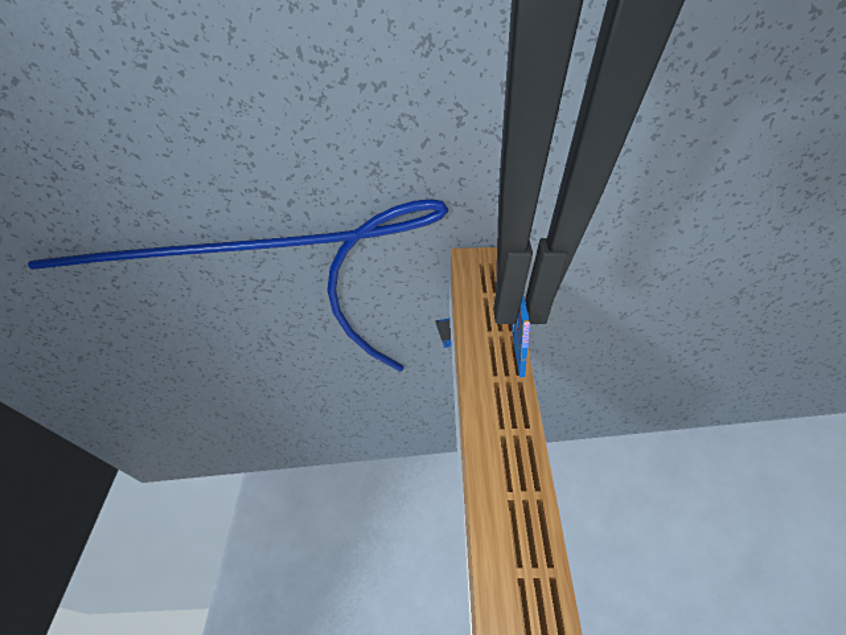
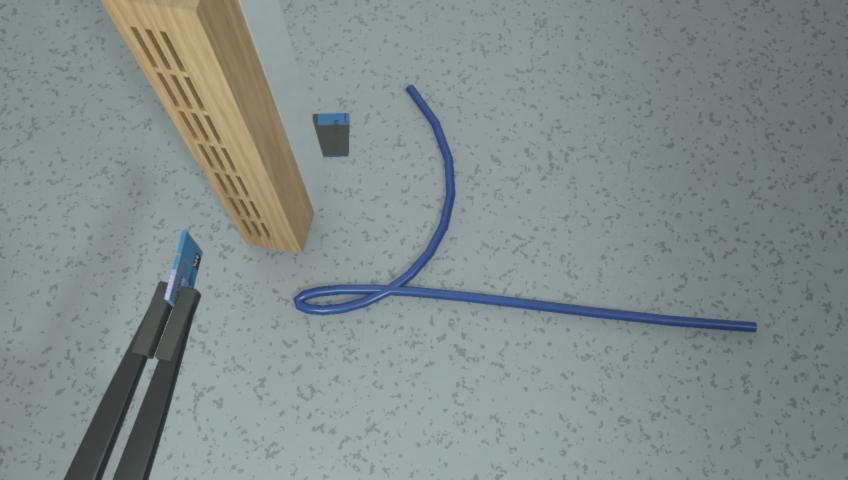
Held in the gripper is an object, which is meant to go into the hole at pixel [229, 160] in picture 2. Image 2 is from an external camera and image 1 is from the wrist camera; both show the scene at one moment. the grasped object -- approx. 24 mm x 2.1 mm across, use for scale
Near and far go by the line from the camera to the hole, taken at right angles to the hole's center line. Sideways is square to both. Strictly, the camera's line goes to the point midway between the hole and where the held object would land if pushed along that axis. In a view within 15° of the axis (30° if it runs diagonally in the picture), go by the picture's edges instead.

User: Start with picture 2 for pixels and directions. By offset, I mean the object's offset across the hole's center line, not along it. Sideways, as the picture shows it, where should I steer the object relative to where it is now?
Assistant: Further right
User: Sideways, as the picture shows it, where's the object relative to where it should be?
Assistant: Too far left
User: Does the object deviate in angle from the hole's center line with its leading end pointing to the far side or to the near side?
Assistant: Far side
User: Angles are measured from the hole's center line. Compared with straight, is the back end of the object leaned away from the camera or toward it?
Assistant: Toward the camera
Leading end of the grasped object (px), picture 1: (517,351)
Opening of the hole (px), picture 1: (498,404)
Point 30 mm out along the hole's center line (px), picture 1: (505,367)
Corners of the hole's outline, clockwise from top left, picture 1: (493,382), (498,381), (504,429), (499,429)
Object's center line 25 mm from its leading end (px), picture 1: (520,309)
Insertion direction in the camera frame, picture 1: [0.04, 0.67, 0.74]
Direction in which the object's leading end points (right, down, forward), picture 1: [0.12, 0.66, 0.74]
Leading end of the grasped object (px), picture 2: (193,241)
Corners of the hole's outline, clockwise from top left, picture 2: (220,147), (225,148), (238,173), (233,172)
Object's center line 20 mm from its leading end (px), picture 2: (182,282)
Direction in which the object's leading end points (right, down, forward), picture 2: [0.11, -0.91, 0.39]
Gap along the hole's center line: 44 mm
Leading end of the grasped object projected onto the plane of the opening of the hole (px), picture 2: (221,157)
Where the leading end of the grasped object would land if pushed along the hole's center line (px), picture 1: (506,408)
